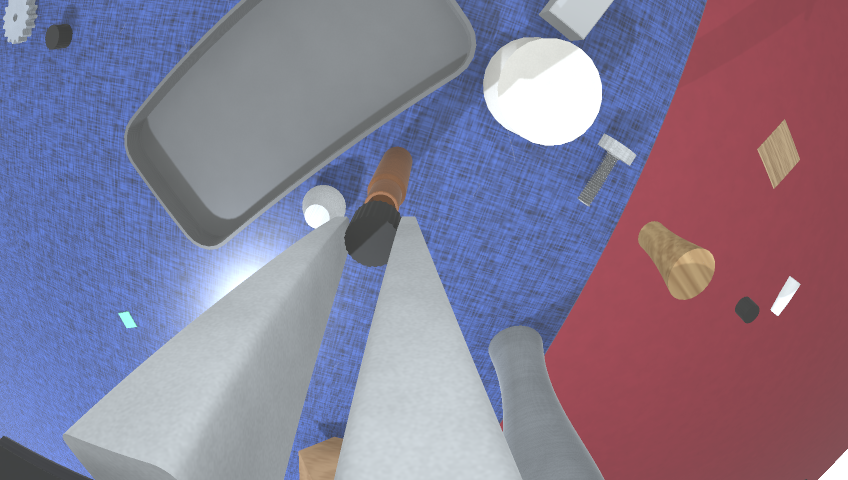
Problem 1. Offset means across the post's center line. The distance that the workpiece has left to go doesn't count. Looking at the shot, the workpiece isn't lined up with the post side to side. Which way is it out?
Right

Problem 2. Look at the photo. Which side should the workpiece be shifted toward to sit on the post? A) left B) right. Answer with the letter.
A

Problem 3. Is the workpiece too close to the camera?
Yes.
